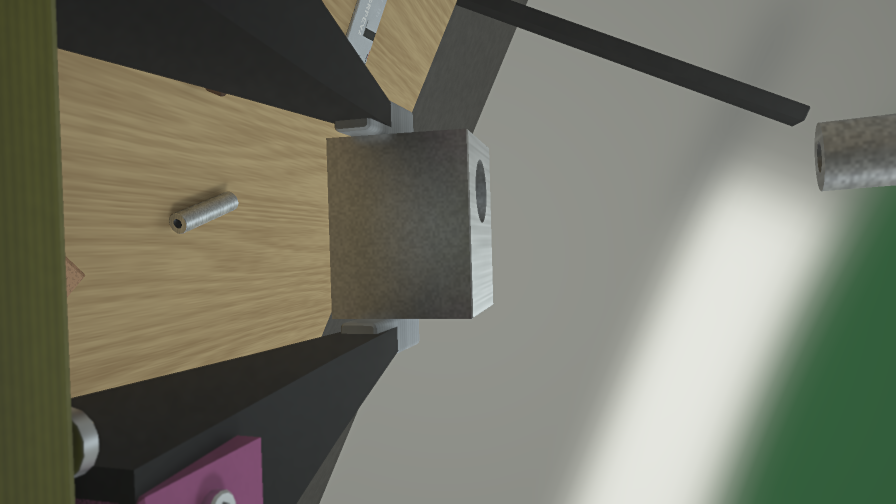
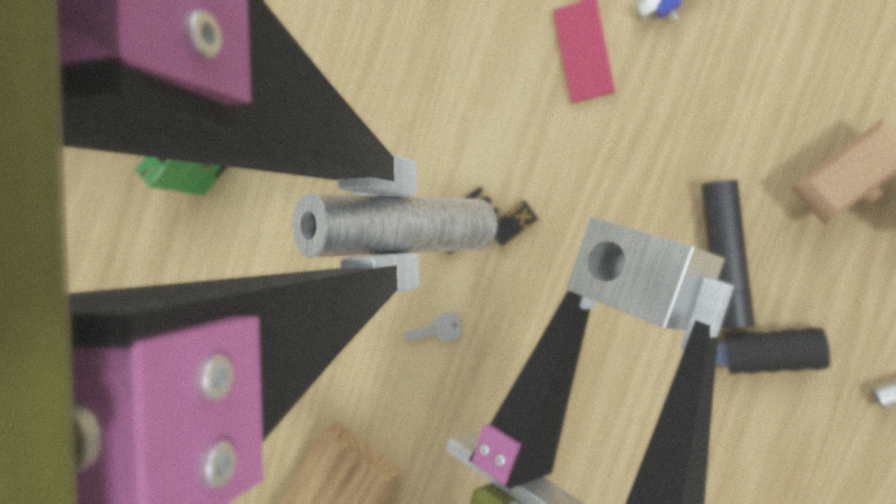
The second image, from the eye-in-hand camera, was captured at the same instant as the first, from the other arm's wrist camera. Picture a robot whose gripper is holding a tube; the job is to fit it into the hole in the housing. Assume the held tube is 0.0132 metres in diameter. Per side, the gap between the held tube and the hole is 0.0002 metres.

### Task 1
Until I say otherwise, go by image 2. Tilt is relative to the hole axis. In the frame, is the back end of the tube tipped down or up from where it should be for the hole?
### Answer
down

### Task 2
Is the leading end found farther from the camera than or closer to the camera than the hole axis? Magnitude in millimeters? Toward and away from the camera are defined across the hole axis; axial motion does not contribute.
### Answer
Farther, 4 mm

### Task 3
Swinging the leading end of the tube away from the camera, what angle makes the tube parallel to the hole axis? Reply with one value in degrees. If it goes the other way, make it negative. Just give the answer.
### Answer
3
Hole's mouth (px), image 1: (481, 191)
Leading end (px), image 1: (819, 157)
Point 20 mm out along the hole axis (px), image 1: (575, 186)
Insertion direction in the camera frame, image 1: [-0.97, 0.02, 0.23]
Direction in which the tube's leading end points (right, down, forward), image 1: [-0.92, 0.05, 0.40]
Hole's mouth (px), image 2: (606, 261)
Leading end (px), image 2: (477, 224)
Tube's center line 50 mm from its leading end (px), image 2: (311, 225)
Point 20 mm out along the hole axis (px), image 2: (576, 253)
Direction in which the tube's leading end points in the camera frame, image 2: [0.72, -0.04, 0.70]
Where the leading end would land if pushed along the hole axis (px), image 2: (597, 256)
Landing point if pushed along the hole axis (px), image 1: (481, 174)
